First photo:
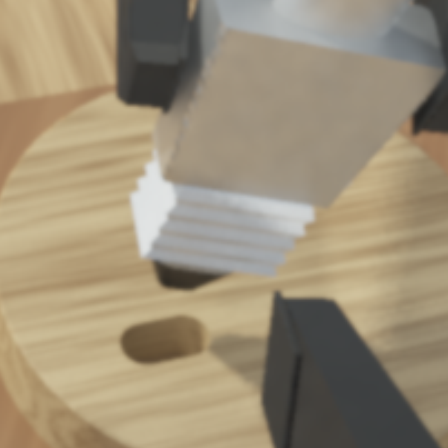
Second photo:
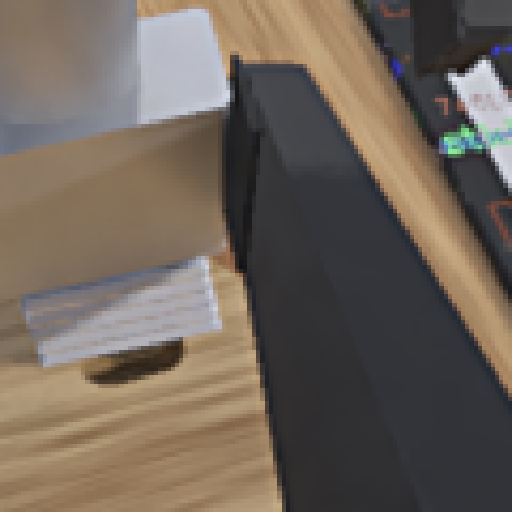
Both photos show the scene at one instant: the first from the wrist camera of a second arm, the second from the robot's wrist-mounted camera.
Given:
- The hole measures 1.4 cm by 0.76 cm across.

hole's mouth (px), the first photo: (165, 339)
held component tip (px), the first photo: (176, 281)
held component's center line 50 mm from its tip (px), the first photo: (327, 21)
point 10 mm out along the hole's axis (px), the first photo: (175, 300)
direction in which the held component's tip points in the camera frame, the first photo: [-0.28, 0.64, 0.72]
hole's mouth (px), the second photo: (130, 353)
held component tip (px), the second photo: (134, 345)
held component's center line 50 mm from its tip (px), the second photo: (62, 94)
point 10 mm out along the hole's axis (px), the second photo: (137, 305)
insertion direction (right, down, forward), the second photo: [-0.01, 0.70, 0.72]
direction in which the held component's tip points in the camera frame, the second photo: [0.22, 0.62, 0.76]
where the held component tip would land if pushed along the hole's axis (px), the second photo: (128, 386)
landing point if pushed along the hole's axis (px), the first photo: (168, 314)
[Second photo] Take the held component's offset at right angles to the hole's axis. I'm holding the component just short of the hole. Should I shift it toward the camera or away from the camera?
I should shift it away from the camera.
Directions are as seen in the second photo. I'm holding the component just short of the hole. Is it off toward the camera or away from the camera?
It's off toward the camera.
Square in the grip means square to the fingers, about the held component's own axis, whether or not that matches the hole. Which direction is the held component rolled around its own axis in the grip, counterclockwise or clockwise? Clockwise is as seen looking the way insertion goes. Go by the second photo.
counterclockwise
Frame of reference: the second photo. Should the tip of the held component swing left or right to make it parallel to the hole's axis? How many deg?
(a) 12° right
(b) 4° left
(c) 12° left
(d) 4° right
c
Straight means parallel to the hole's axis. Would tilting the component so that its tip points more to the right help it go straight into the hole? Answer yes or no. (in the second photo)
no
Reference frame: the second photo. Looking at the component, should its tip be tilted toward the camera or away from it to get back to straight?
toward
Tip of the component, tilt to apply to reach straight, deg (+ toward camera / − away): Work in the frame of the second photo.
8°
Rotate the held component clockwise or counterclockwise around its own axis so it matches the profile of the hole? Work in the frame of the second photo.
counterclockwise
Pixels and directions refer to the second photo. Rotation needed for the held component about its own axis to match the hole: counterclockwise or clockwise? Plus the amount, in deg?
counterclockwise, 13°
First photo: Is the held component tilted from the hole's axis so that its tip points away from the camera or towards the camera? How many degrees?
towards, 8°
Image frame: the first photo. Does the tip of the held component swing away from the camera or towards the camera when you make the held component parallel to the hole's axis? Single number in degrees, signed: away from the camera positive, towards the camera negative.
8
